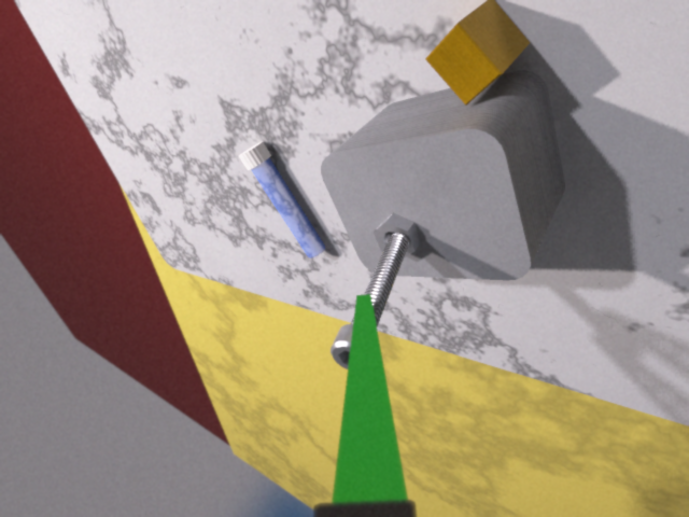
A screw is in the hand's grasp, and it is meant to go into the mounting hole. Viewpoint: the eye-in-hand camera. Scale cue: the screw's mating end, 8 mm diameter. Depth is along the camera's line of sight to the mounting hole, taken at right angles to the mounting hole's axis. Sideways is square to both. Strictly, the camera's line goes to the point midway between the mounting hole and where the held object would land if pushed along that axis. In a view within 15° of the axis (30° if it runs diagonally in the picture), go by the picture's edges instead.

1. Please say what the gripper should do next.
Tilt the screw's tail end 9.7° to the left and 8.5° away from the viewer, pivoting on its tip. Move the screw 0.15 cm to the left and 0.30 cm away from the viewer. Then guide it straight in.
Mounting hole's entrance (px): (393, 241)
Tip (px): (399, 241)
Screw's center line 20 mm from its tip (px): (384, 275)
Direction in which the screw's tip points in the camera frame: [0.33, -0.61, 0.72]
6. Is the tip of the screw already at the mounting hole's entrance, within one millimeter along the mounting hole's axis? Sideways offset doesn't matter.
Yes
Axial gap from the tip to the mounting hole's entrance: 0.09 cm
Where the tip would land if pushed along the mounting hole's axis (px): (400, 239)
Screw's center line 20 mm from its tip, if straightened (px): (372, 274)
